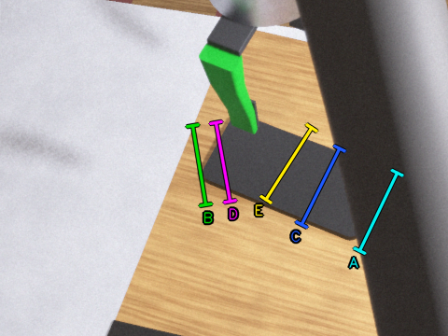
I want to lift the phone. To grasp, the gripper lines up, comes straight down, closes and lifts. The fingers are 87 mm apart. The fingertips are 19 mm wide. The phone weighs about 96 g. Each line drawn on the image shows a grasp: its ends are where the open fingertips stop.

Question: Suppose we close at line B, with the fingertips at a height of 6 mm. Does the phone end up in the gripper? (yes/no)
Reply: no
